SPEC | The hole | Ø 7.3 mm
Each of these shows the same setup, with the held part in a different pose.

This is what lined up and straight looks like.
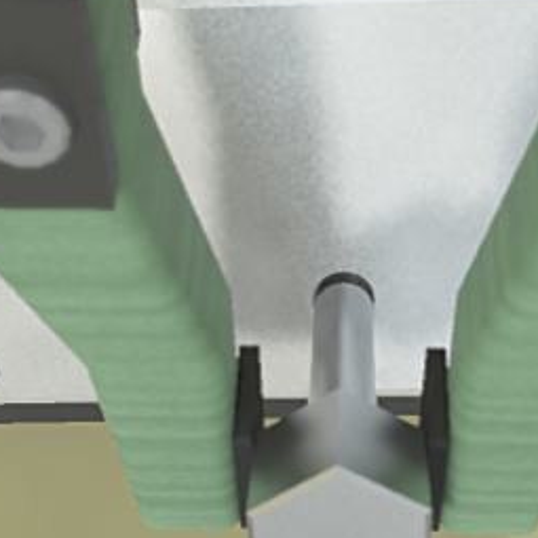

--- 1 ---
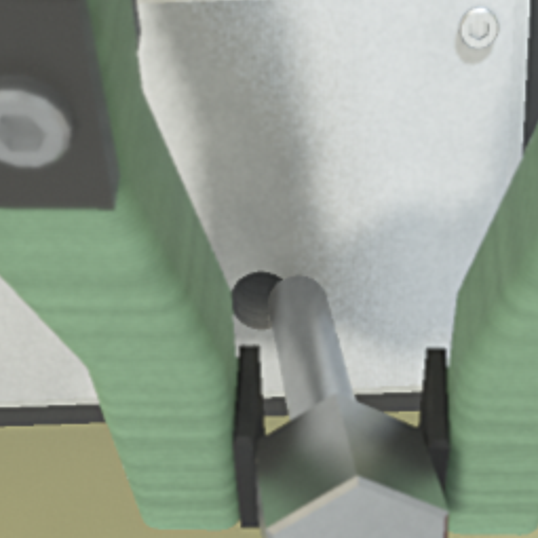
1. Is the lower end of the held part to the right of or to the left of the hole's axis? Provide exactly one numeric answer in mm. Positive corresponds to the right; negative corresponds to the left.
4.1
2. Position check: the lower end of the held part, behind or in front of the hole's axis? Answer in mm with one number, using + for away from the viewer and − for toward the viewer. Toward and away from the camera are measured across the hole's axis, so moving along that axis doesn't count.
-0.4

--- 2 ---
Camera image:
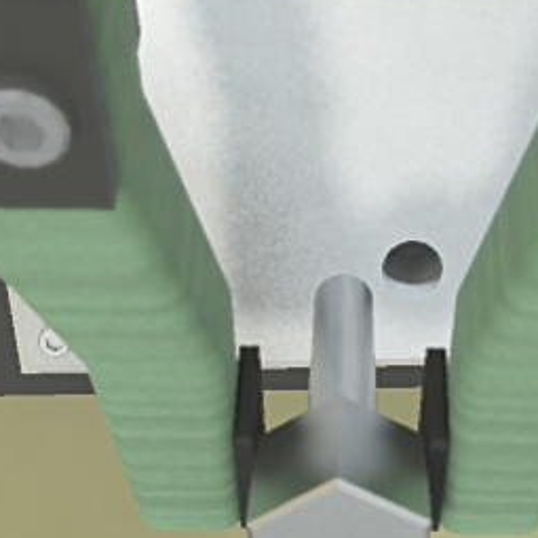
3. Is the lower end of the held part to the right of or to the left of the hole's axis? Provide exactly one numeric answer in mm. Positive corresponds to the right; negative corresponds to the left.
-8.2
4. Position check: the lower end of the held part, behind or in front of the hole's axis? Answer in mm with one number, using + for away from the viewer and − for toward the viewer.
0.0

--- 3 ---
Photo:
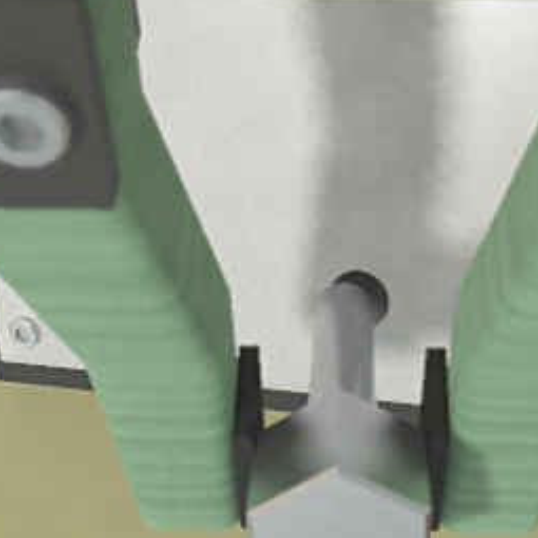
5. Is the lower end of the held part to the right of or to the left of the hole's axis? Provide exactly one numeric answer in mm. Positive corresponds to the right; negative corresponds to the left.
-1.3
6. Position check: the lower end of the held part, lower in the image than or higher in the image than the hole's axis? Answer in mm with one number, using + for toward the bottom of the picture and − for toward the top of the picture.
0.7
